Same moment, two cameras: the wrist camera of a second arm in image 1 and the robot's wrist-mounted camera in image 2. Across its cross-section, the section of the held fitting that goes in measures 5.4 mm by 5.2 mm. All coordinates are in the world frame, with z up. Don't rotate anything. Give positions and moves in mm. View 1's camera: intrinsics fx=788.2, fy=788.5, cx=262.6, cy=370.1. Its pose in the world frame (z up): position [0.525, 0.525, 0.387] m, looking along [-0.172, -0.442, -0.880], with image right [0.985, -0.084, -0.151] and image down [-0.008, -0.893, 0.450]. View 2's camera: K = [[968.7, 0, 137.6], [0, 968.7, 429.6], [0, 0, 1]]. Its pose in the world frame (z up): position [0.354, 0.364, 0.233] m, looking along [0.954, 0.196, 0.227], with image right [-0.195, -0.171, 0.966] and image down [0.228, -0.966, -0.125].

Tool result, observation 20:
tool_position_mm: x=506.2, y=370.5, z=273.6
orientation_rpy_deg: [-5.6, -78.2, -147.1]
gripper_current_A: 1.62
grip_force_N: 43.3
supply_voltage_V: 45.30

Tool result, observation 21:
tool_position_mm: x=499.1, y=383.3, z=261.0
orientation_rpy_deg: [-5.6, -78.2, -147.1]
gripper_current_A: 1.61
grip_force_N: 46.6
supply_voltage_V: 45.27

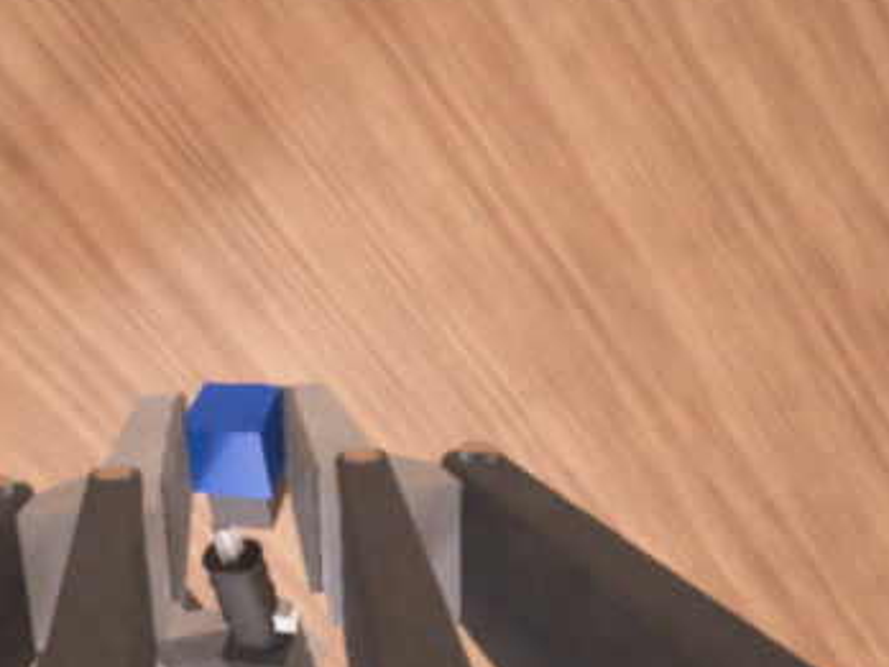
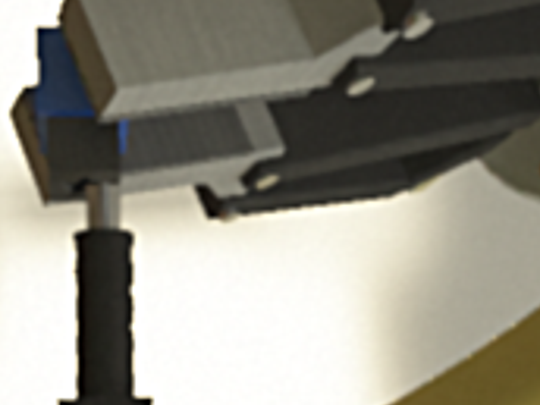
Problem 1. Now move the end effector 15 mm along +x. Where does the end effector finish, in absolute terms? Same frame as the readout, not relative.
x=514.1, y=383.3, z=261.0

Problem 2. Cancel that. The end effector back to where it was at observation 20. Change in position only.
x=7.1, y=-12.8, z=12.6

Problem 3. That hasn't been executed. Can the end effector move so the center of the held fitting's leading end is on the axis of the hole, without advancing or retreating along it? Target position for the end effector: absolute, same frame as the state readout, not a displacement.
x=505.4, y=383.8, z=259.1
